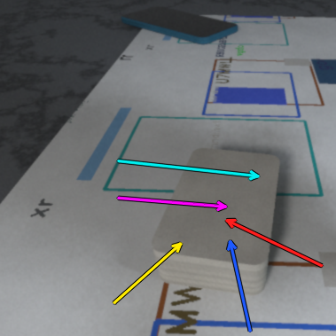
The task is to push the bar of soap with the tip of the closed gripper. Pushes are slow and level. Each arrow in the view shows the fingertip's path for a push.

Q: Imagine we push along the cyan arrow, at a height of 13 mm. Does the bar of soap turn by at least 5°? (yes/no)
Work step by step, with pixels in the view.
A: The push goes from (118, 161) to (257, 176).
In the view, it goes mostly right.
The center of mass is at (224, 212).
The push's line passes above the center of mass.
Pushing right, above the center of mass, turns it clockwise.
Answer: yes
